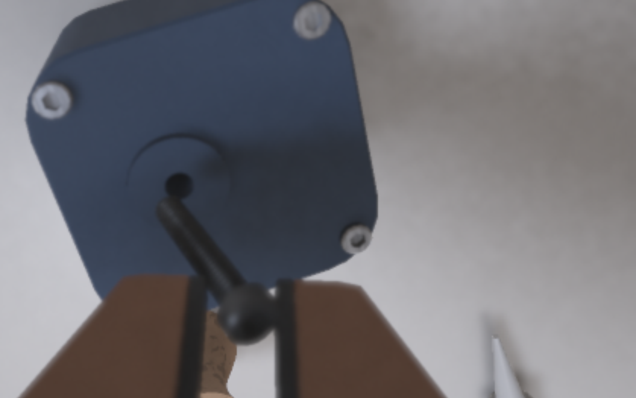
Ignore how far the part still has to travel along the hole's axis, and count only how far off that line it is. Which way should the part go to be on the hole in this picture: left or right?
right

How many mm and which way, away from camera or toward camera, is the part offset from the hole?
1.4 mm toward the camera.

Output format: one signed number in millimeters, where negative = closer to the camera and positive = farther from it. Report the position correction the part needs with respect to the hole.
1.4

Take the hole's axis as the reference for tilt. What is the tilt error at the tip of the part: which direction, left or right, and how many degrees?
Left, 16°

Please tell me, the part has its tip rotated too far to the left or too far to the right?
Too far to the left.

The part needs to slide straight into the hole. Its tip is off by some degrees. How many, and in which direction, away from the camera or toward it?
7 degrees, toward the camera.

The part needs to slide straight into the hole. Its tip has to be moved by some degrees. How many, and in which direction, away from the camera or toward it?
7 degrees, away from the camera.

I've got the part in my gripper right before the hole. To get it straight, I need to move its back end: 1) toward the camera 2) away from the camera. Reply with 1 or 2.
1
